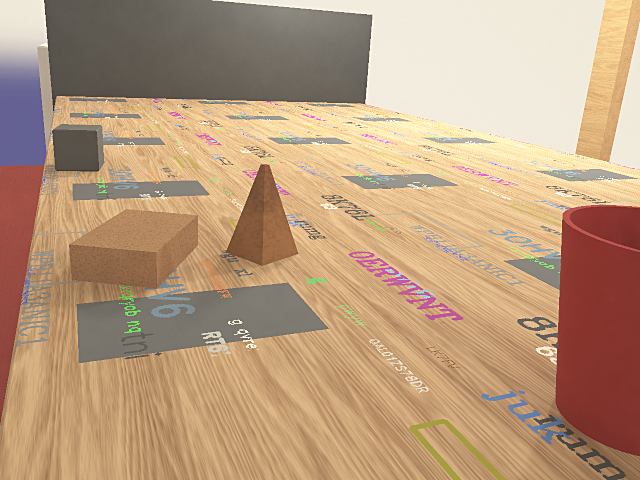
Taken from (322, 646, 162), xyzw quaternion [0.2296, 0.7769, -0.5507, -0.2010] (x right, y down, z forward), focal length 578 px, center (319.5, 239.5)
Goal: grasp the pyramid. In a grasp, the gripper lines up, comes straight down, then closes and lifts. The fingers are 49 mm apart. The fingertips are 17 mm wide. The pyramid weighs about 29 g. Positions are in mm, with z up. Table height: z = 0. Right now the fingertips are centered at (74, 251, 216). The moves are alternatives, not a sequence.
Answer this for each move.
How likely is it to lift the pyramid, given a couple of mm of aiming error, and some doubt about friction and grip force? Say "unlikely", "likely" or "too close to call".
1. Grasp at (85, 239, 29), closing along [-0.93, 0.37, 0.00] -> unlikely
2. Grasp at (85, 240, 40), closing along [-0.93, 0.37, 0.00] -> unlikely
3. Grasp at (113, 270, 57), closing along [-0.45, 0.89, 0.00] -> unlikely
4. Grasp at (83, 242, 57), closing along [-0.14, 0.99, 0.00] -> too close to call
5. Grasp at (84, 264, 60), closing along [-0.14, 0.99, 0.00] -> likely
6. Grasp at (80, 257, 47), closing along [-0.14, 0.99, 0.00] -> likely
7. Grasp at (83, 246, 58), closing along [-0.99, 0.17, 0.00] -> unlikely
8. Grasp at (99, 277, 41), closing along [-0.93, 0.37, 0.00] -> unlikely
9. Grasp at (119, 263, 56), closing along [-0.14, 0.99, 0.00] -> unlikely
